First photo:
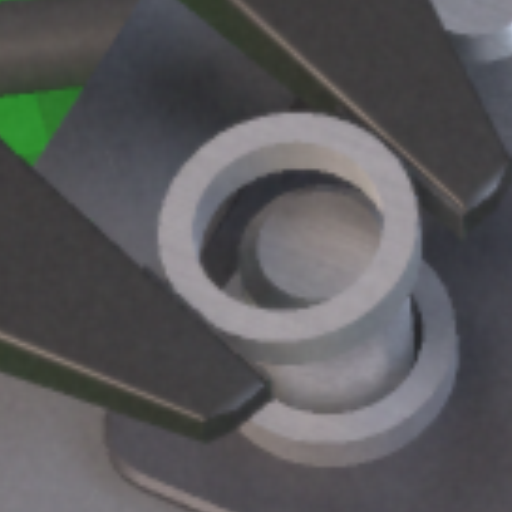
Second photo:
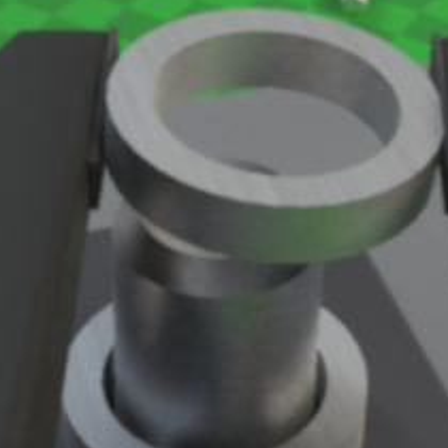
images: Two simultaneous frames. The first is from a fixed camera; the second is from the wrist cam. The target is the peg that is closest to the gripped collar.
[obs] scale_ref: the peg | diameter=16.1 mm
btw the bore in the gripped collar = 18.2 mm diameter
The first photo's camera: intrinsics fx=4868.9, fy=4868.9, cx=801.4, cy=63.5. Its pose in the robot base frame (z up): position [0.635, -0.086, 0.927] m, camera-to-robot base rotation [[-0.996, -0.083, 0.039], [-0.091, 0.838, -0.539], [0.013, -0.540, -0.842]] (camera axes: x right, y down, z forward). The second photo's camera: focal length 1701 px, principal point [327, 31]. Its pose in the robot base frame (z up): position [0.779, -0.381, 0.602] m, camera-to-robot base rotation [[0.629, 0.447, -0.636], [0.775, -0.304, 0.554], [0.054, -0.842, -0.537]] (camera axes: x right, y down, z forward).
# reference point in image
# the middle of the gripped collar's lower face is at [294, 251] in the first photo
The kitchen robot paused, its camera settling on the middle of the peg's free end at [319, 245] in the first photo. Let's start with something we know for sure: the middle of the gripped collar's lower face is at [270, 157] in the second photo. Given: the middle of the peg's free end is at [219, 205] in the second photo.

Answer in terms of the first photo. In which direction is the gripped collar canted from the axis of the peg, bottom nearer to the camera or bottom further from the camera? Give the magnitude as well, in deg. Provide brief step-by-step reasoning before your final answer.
Bottom at [294, 251]
10 mm back along its center line: [281, 201]
If it were straight, that would be at [286, 197]
The difference has a component of 3.2 px nearer to the camera
At about 9.1 px/mm, that's 3.2 / 9.1 = 0.4 mm
Its top leans asin(0.4 / 10) = 2° that way, so its bottom points further from the camera
=> 2° further
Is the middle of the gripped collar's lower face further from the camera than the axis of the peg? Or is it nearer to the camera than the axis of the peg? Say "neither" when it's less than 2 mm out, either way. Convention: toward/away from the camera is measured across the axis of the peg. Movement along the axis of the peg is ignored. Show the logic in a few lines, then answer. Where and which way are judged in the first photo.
The first photo: bottom at [294, 251], peg at [319, 245]
The second photo: bottom at [270, 157], peg at [219, 205]
Let g be the gap along the axis, d the offset away from the first photo's camera, and s the offset to the right in the first photo
s ≈ -2.5 mm
In the first photo it looks -0.3 mm out along the axis: 0.51 g + 0.86 d = -0.3
In the second photo it looks 3.7 mm out along the axis: 0.78 g - 0.49 d + 0.38 s = 3.7
Solving: g = 4.2 mm, d = -2.8 mm
=> Nearer
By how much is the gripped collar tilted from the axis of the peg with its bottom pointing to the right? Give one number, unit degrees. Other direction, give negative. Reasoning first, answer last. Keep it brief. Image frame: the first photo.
Bottom at [294, 251]
10 mm back along its center line: [281, 201]
If it were straight, that would be at [286, 197]
The difference has a component of 5.4 px to the left
At about 10.73 px/mm, that's 5.4 / 10.73 = 0.5 mm
Its top leans asin(0.5 / 10) = 3° that way, so its bottom points to the right
=> +3
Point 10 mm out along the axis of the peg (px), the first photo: [312, 191]
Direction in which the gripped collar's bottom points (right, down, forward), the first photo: [0.03, 0.50, 0.86]
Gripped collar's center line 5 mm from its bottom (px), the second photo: [276, 102]
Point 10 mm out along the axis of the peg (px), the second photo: [222, 96]
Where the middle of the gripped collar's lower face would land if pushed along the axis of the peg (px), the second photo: [268, 201]
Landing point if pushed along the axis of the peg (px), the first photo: [297, 273]
